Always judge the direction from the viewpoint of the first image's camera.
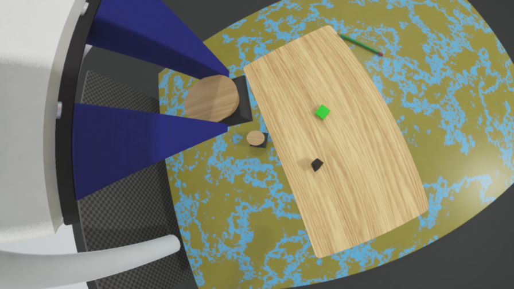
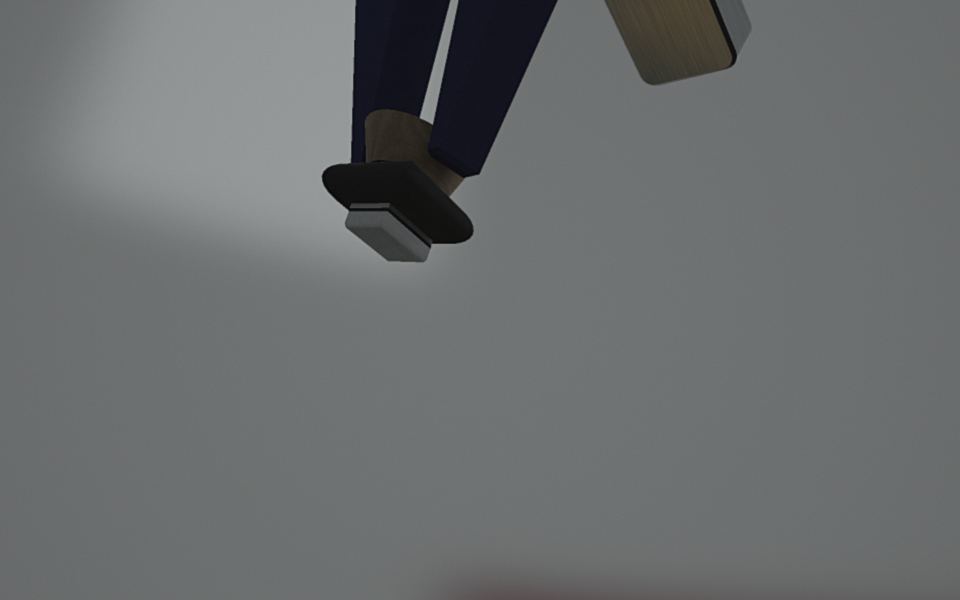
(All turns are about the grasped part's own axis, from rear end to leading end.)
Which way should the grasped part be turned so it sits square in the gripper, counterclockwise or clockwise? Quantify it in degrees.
10° clockwise
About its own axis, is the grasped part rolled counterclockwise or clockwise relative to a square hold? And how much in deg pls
10° counterclockwise
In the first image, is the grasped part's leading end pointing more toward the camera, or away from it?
away
